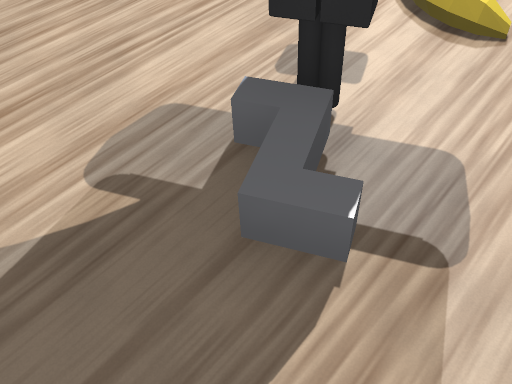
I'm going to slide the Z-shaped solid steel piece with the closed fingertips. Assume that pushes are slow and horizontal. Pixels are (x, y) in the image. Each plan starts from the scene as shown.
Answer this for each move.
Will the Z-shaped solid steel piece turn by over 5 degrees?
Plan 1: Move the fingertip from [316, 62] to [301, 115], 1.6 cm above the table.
No.
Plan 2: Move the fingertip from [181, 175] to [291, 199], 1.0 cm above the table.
Yes.
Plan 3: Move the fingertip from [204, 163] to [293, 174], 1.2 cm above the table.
Yes.
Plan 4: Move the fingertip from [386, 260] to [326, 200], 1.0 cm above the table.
Yes.
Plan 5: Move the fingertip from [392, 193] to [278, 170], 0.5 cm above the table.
No.
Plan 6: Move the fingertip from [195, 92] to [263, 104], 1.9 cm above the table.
Yes.
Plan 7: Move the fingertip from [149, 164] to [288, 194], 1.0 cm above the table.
Yes.
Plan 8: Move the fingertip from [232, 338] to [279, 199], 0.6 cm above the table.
No.
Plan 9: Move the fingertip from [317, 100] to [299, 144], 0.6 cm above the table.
No.
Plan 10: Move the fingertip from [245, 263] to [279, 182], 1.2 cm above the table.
No.
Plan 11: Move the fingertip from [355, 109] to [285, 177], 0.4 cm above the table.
Yes.
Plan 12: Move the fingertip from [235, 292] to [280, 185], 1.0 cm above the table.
No.
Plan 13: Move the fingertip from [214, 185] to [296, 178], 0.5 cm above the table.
Yes.
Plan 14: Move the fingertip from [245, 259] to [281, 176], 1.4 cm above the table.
No.
